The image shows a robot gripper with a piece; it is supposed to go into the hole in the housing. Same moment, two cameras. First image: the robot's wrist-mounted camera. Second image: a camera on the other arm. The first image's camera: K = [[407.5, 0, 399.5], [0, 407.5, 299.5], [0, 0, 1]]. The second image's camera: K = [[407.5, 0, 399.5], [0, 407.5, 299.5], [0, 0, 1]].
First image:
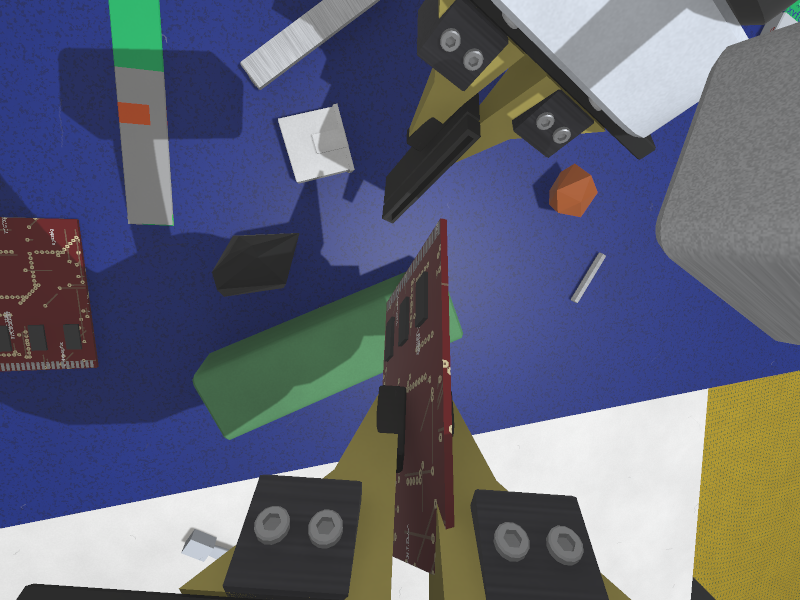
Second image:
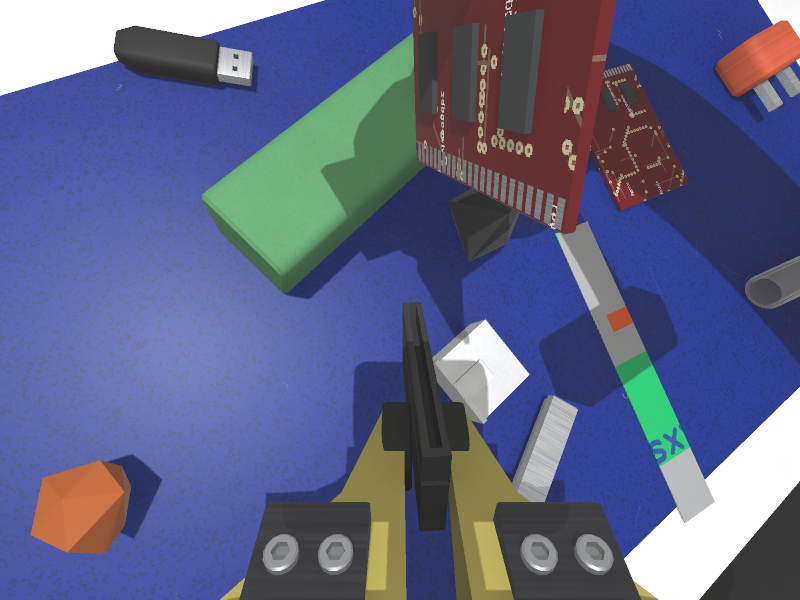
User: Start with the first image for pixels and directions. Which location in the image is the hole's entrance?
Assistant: (424, 183)
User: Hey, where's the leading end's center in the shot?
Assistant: (411, 267)
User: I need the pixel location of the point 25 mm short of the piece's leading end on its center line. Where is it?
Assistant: (409, 352)
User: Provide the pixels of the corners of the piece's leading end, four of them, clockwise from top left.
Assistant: (439, 218), (446, 220), (391, 302), (387, 301)
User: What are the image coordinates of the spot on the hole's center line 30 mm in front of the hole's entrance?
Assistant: (421, 255)
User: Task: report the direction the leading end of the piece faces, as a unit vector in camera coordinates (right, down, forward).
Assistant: [0.03, -0.89, 0.45]
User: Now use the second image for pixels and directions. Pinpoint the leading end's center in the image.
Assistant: (472, 186)
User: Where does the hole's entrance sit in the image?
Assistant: (421, 359)
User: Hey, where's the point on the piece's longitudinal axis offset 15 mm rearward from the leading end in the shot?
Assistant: (477, 82)
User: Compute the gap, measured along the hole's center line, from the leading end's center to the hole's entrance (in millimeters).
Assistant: 39.9
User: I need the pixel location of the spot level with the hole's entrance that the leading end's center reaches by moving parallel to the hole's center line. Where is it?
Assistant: (456, 374)
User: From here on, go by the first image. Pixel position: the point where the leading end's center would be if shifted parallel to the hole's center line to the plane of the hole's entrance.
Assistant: (417, 165)
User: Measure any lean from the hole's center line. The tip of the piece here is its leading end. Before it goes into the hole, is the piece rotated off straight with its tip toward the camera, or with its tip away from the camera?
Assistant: It's rotated with its tip toward the camera.
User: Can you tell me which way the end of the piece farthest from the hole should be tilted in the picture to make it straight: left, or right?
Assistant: Left
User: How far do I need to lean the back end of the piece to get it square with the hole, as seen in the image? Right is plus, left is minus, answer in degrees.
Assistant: -2°
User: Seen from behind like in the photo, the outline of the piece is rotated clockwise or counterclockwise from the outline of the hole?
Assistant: counterclockwise
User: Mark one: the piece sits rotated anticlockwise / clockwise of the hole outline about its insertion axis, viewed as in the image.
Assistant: anticlockwise
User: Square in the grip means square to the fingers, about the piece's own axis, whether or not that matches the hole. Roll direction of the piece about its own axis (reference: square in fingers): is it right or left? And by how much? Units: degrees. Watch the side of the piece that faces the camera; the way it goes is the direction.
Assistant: 15° right
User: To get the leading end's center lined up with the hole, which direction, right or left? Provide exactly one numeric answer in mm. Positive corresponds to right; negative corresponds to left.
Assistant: 2.9
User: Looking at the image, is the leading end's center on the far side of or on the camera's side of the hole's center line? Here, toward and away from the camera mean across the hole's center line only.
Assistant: camera's side
